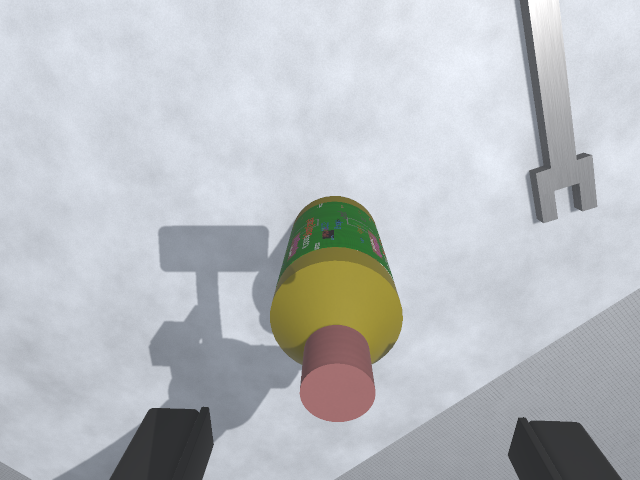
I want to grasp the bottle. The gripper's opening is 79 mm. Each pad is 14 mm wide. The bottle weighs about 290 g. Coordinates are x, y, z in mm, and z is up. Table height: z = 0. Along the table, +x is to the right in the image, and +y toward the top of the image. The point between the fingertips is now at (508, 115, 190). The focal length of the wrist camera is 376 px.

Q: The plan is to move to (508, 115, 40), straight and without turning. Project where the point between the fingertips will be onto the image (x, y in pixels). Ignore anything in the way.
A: (343, 230)

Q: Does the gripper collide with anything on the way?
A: Yes.

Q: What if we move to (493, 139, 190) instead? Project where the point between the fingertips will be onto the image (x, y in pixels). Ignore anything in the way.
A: (302, 355)

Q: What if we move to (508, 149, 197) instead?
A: (369, 343)
